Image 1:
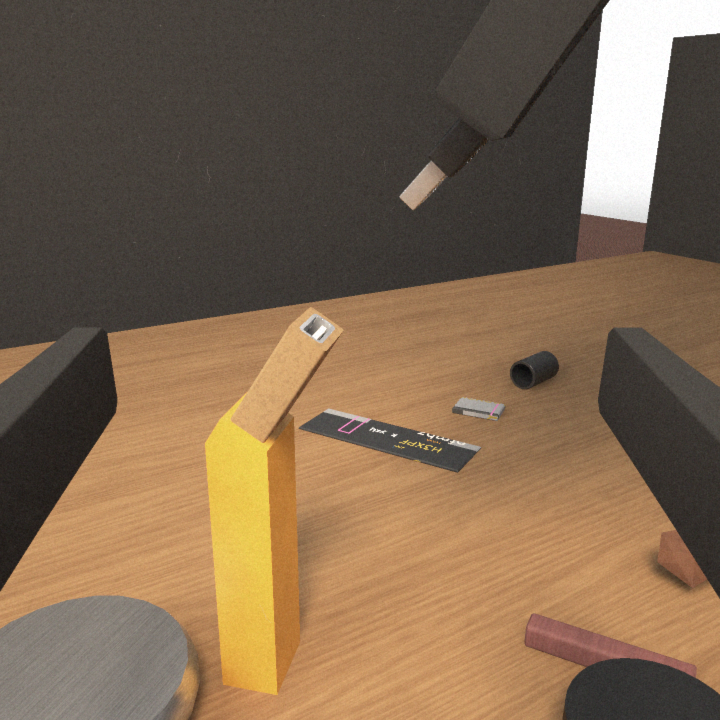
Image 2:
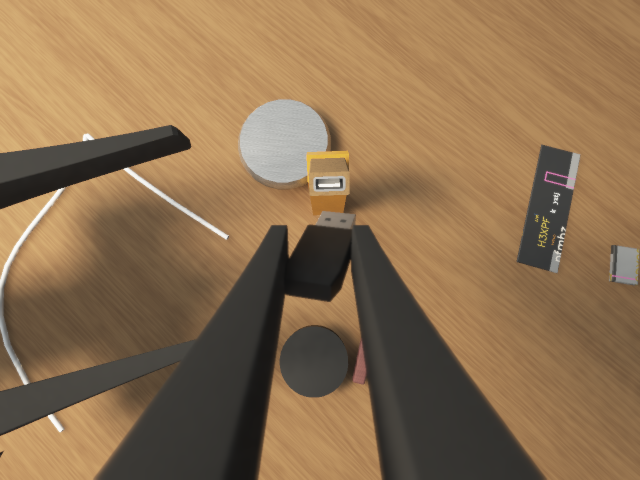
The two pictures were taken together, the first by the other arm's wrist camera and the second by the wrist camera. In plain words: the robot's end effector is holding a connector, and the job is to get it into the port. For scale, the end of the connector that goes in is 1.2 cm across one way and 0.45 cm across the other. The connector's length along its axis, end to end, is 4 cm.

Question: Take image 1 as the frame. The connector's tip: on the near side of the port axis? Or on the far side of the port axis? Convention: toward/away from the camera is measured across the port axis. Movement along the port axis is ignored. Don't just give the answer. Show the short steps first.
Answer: Image 1: tip at [414, 196], port at [317, 328]
Image 2: tip at [339, 217], port at [329, 183]
Let g be the gap along the axis, d the offset away from image 1's camera, and s the offset to the right in image 1
s ≈ 1.9 mm
In image 1 it looks 37.3 mm out along the axis: 0.92 g + 0.39 d = 37.3
In image 2 it looks 2.4 mm across the axis (right is positive): 1.0 d + 0.01 s = 2.4
Solving: g = 39.5 mm, d = 2.4 mm
So: Far side

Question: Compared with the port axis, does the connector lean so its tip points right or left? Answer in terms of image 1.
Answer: Left

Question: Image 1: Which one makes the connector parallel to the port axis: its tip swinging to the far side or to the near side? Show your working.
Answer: If it were straight, the connector would be seen about 80° from end-on
It's seen about 65° from end-on
Its tail end leans 80 - 65 = 15° to the near side, so its tip points to the far side
So: Near side
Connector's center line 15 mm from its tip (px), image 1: [457, 148]
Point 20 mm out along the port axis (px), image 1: [360, 263]
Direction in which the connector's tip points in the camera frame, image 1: [-0.57, 0.55, 0.61]
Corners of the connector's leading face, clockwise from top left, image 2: [322, 210], [356, 214], [355, 225], [322, 221]
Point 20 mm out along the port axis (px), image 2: [330, 197]
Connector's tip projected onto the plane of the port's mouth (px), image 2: [335, 187]
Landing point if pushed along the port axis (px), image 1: [326, 329]

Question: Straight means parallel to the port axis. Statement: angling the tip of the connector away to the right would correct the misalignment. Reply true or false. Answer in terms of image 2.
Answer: false

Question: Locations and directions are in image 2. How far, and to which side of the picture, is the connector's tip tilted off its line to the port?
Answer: 15° to the right
